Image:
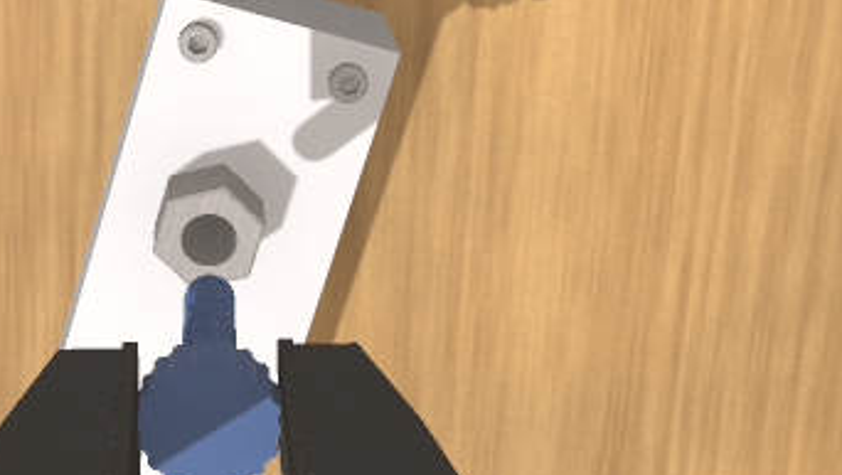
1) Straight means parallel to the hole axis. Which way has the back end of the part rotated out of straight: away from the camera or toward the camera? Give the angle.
Toward the camera, 2°

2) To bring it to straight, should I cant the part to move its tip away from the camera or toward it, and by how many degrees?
Tip toward the camera, 2°

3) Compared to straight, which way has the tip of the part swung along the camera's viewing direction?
Away from the camera
